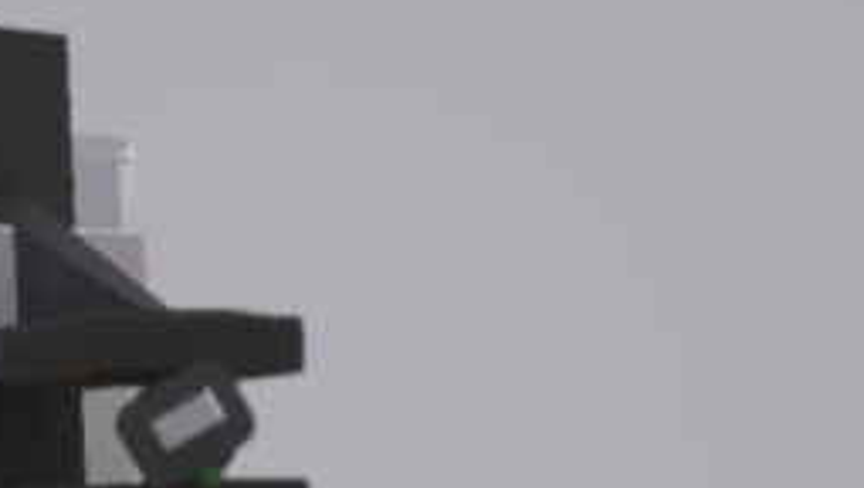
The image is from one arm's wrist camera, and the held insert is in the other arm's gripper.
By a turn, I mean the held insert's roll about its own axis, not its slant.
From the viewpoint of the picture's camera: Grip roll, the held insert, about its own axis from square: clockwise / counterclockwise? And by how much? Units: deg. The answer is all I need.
counterclockwise, 28 deg
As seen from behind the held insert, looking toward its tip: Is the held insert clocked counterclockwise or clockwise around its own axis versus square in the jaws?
clockwise
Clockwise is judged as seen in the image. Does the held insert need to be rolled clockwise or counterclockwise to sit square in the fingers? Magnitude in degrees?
clockwise, 28 deg
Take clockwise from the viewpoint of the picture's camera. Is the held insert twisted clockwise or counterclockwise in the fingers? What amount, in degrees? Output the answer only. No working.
counterclockwise, 28 deg
